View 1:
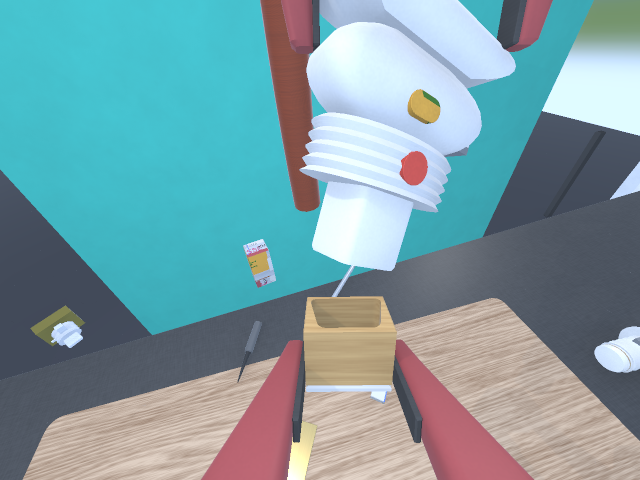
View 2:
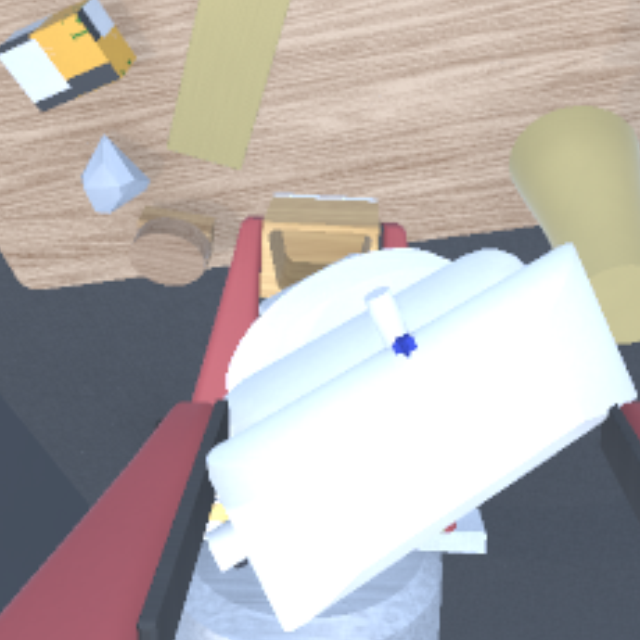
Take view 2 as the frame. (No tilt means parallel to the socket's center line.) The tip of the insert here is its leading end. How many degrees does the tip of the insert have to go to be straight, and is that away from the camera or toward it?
14°, toward the camera

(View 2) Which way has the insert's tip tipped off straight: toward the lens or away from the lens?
Away from the lens, by 14°.

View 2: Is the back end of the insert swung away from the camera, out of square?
No

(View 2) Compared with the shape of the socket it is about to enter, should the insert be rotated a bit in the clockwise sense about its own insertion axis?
Yes

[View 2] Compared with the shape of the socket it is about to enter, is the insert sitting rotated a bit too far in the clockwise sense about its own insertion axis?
No

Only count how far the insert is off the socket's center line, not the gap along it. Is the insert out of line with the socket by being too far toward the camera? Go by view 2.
No

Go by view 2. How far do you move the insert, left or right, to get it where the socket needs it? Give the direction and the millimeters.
2.2 mm left

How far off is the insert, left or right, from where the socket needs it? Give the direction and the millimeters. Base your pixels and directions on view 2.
2.2 mm right

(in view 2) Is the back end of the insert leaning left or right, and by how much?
Right, 14°

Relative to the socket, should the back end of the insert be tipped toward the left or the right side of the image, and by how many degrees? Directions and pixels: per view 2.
Toward the left side, 14 degrees

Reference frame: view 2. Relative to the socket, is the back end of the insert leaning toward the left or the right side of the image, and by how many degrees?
Toward the right side, 14 degrees
